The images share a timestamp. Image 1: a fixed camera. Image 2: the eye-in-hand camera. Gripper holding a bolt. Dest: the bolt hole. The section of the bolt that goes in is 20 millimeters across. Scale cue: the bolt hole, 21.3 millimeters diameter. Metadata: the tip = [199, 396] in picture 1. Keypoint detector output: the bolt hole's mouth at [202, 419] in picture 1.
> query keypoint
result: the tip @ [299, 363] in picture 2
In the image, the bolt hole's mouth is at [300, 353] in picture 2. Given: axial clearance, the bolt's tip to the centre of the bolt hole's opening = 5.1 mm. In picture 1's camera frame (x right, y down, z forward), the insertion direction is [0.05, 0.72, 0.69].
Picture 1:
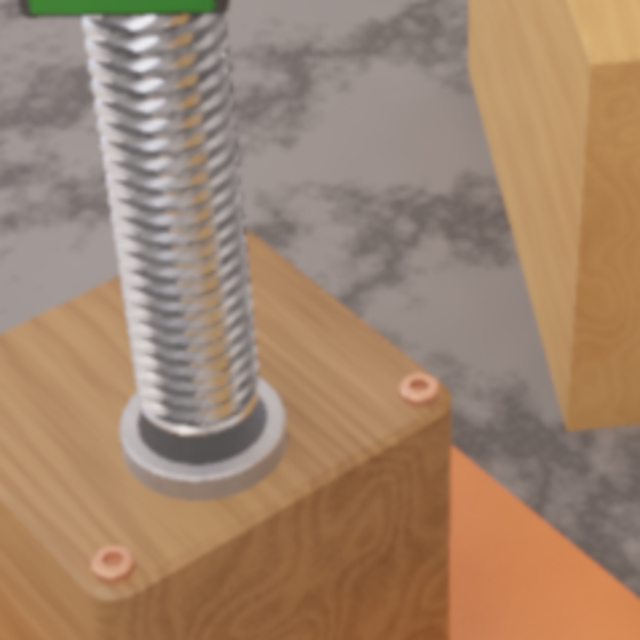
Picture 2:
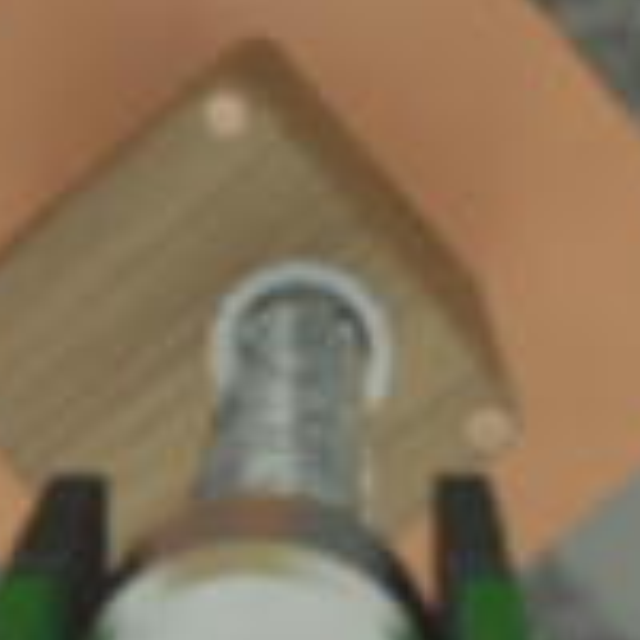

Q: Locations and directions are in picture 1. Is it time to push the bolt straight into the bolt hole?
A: Yes. It's lined up and straight, so slide it straight in.
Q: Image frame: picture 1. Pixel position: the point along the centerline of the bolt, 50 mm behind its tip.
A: [168, 137]
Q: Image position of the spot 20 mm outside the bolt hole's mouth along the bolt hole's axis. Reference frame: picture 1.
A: [191, 325]
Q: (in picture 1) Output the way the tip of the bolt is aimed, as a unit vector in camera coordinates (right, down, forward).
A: [0.05, 0.72, 0.69]
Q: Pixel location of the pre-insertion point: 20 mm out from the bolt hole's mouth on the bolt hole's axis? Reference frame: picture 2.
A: [295, 393]
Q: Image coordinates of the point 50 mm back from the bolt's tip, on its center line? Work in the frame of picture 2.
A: [284, 483]
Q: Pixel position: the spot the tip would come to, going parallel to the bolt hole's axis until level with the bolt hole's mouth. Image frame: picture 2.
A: [300, 353]
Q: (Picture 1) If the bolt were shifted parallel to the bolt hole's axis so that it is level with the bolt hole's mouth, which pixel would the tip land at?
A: [202, 419]
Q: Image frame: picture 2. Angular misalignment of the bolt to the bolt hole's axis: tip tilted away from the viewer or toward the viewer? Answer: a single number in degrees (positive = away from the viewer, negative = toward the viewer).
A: 0
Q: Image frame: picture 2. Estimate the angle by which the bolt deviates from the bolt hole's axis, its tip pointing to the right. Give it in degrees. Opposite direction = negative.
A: 0
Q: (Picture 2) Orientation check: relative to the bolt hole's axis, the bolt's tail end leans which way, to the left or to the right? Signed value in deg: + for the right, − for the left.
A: 0
